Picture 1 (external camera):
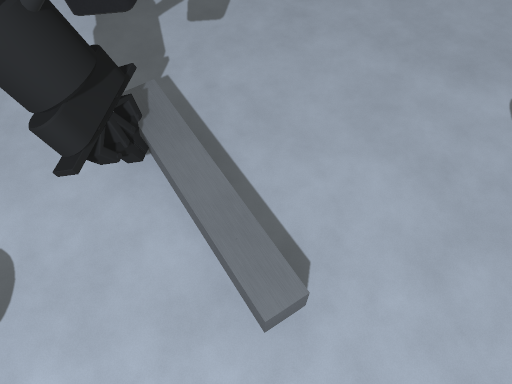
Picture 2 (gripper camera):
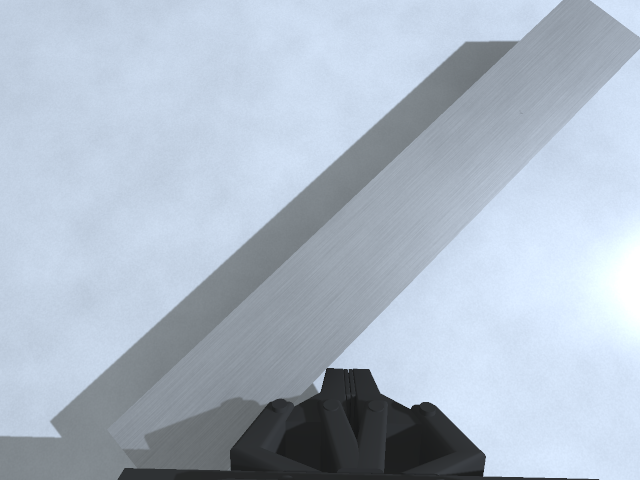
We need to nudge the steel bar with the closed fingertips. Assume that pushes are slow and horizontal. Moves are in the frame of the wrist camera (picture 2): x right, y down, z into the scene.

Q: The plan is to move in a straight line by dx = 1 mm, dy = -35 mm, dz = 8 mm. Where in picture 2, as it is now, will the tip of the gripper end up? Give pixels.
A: (347, 292)

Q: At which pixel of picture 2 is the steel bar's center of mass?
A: (398, 224)

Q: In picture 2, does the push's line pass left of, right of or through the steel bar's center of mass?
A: Left of it

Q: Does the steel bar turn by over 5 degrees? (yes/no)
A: yes
